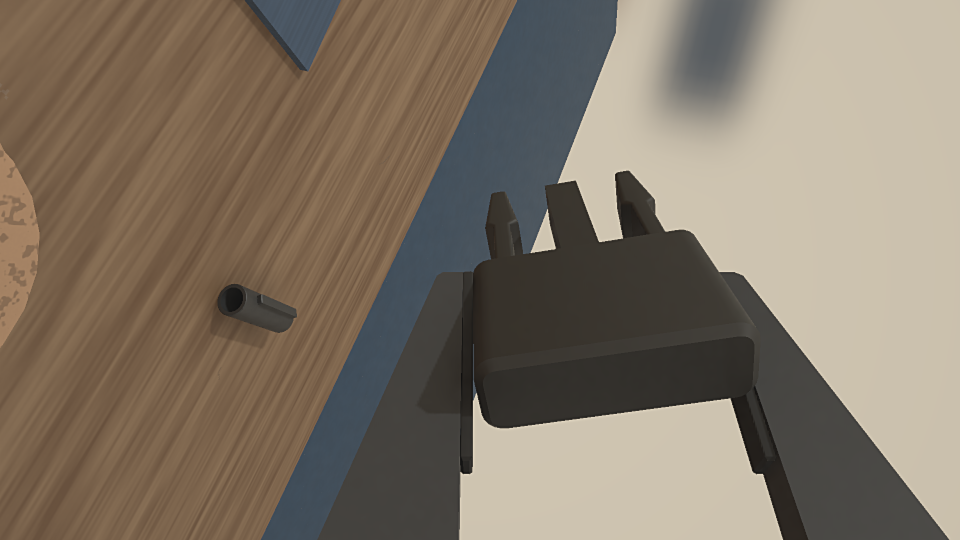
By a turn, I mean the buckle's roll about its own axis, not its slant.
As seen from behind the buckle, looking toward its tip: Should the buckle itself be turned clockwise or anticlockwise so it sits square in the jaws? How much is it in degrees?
10° clockwise
